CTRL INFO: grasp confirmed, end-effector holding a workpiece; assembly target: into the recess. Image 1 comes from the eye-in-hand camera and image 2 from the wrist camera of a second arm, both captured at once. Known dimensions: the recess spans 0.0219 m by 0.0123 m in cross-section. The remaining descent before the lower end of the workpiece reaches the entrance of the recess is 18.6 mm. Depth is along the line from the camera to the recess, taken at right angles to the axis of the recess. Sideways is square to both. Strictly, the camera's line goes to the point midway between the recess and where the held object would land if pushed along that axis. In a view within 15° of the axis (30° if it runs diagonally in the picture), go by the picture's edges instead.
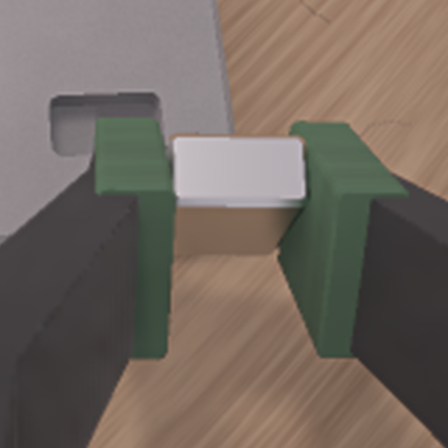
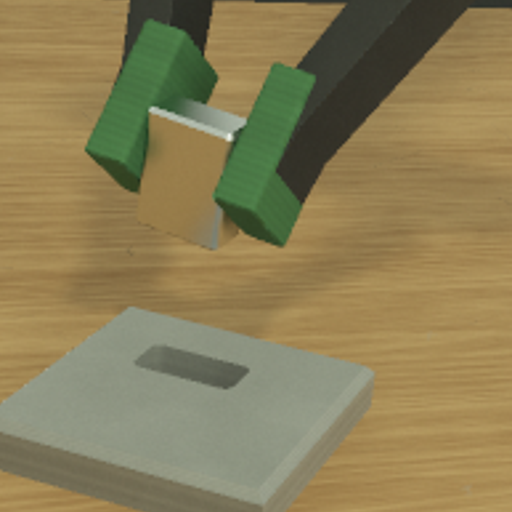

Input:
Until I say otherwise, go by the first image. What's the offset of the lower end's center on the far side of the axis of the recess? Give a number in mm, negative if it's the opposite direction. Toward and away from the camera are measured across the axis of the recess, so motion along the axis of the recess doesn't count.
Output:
-12.2
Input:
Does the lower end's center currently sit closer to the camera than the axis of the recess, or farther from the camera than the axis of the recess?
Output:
closer
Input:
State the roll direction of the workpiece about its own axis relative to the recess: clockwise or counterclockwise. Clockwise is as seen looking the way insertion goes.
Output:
clockwise
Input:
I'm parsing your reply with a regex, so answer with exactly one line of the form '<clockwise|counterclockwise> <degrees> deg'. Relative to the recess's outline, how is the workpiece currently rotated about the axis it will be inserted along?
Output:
clockwise 6 deg
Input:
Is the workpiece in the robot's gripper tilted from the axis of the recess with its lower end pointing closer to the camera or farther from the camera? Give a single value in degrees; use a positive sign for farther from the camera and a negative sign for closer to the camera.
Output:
-2
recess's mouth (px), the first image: [106, 123]
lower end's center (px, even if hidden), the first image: [214, 225]
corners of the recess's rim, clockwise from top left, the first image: [47, 96], [159, 91], [166, 151], [52, 157]
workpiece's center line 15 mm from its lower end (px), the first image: [227, 196]
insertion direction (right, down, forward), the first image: [-0.10, 0.31, 0.95]
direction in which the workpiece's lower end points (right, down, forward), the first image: [-0.01, 0.39, 0.92]
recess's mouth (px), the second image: [191, 366]
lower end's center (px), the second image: [186, 230]
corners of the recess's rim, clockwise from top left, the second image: [129, 364], [155, 343], [252, 368], [229, 390]
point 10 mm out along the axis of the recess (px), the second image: [195, 321]
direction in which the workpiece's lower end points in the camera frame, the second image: [-0.16, 0.87, 0.46]
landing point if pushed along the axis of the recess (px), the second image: [179, 309]
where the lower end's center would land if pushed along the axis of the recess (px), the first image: [192, 247]
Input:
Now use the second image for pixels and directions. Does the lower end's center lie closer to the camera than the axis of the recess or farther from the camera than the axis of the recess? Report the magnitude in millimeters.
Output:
28.5 mm farther
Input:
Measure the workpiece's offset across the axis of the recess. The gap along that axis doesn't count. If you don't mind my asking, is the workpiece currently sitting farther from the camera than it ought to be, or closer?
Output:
farther
